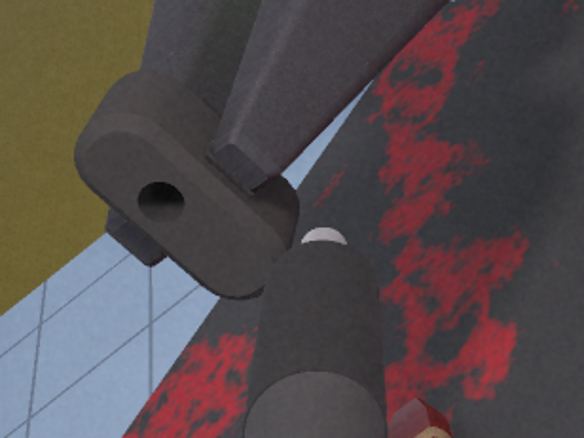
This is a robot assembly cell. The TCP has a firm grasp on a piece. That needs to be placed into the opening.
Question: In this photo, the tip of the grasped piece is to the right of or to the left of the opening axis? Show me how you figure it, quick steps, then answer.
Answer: Tip at (323, 248), opening at (161, 202)
Gap along the axis ≈ 11.7 mm
Pushed straight in, it lands at (332, 204)
Its miss has a component of 163.5 px right
Scale that way ≈ 7.4 px/mm
Offset = 163.5 / 7.4 = 22.1 mm
=> right
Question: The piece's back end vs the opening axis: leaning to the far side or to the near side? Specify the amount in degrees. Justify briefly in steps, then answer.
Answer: If it were straight, the piece would be seen about 31° from end-on
It's seen about 21° from end-on
Its back end leans 31 - 21 = 10° to the near side, so its tip points to the far side
=> near side, 10 degrees
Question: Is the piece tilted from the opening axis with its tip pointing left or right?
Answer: left
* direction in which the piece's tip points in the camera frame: [-0.10, -0.25, 0.96]
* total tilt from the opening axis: 11 degrees
